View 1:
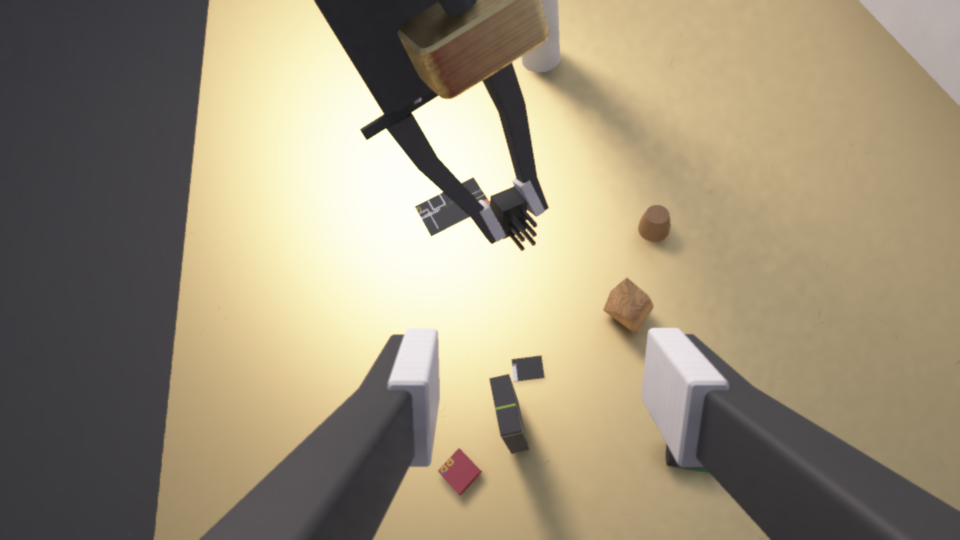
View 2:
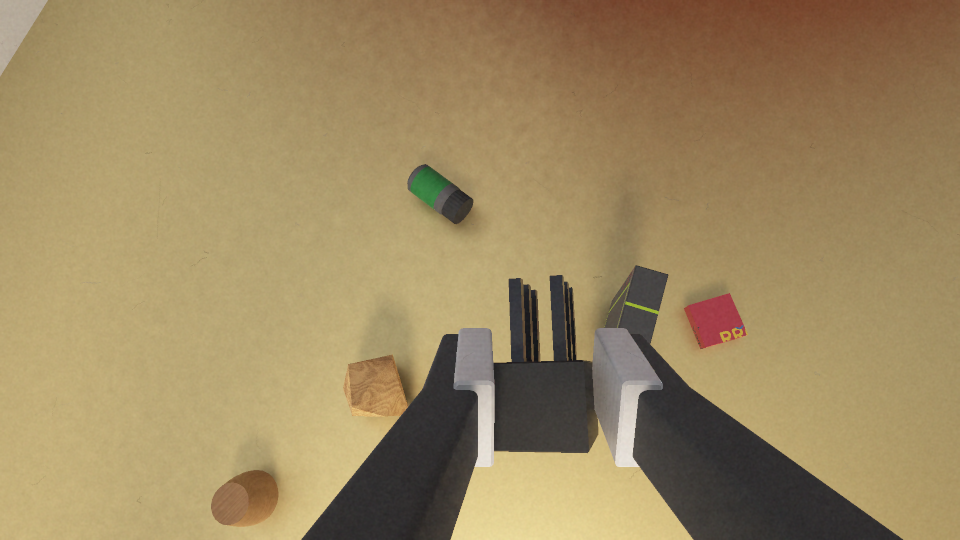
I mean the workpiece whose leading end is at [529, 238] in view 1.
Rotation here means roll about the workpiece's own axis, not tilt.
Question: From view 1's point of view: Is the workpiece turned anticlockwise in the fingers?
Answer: no
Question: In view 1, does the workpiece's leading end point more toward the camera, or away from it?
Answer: toward
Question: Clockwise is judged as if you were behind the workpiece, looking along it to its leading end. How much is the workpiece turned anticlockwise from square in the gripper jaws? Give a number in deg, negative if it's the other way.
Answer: 16
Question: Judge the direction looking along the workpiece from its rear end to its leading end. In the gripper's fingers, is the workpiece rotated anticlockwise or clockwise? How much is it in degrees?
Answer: 16° anticlockwise
